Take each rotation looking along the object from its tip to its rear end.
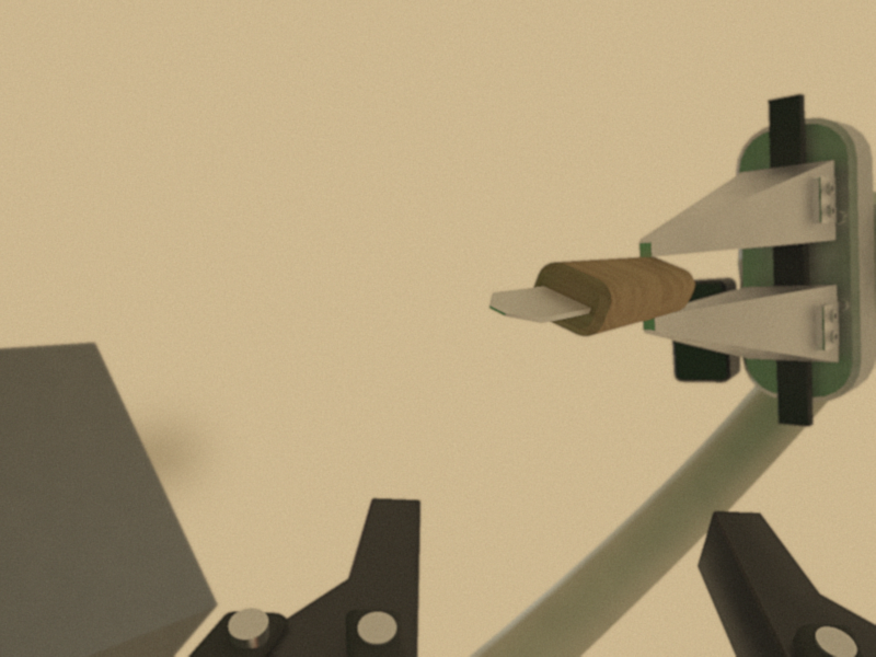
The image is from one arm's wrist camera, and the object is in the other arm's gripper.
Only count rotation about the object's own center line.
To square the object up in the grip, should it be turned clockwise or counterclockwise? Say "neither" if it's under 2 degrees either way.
Counterclockwise
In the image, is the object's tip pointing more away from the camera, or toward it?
Toward
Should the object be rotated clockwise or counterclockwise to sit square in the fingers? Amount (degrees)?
26 degrees counterclockwise
